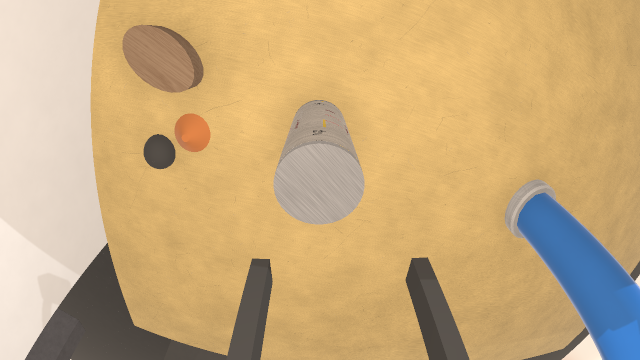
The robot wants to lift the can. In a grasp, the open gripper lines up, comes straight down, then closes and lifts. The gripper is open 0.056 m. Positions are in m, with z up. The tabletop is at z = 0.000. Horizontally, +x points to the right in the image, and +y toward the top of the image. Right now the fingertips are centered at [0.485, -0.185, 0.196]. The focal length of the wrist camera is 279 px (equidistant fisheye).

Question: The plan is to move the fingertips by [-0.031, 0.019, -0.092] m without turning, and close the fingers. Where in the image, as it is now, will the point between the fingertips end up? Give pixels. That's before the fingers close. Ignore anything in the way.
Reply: [285, 146]

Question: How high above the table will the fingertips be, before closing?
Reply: 0.104 m

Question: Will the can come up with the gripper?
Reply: No.

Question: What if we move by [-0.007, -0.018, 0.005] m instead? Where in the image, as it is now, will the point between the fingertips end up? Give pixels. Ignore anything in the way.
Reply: [323, 308]

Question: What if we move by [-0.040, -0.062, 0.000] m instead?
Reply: [264, 345]

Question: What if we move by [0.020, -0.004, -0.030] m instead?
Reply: [377, 233]

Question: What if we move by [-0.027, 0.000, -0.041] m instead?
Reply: [284, 215]

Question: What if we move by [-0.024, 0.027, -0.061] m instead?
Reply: [290, 151]

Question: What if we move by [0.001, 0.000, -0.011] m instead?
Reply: [341, 252]
